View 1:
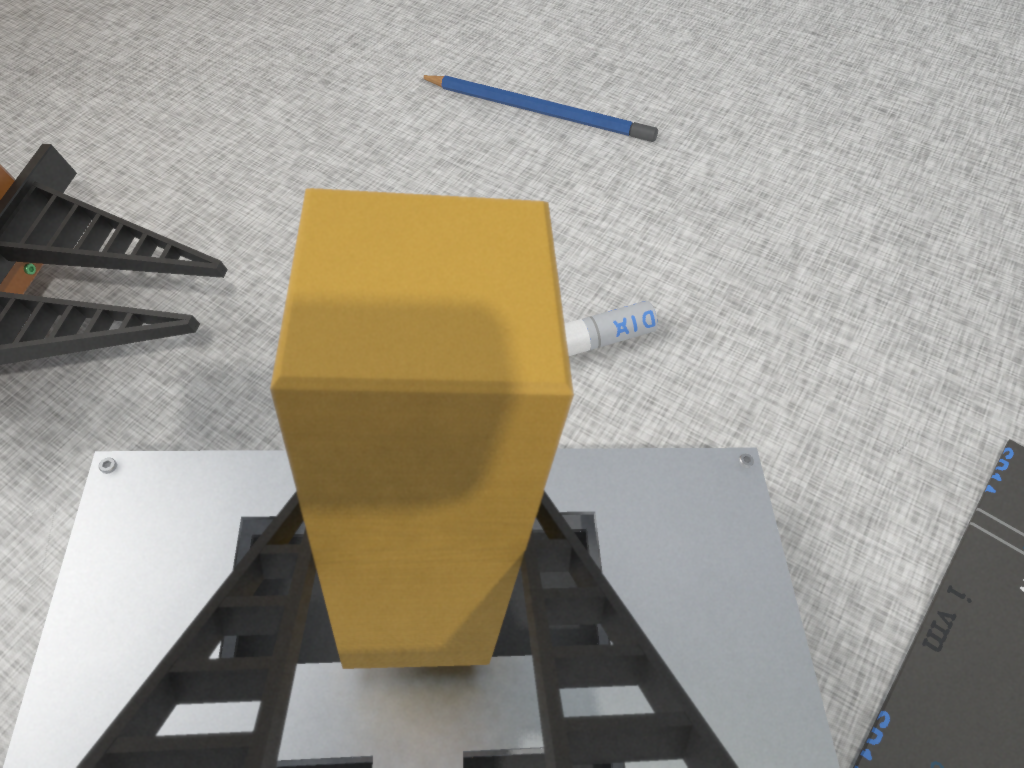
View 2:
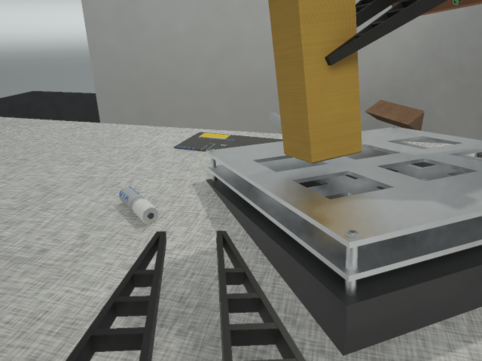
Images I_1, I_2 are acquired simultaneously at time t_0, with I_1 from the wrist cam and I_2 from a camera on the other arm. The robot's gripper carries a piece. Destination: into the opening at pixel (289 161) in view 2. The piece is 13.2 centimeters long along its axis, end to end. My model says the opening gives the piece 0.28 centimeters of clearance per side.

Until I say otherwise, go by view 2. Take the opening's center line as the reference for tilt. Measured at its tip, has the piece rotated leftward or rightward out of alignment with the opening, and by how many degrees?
Rightward, 4°
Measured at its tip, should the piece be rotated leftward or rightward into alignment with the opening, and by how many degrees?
Leftward, 4°
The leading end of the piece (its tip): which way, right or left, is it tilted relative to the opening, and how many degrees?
Right, 4°
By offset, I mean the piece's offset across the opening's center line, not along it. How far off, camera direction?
26.8 mm too close to the camera.
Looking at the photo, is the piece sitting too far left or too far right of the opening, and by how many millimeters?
Too far right, 24.3 mm
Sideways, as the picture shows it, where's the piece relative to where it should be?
Too far right
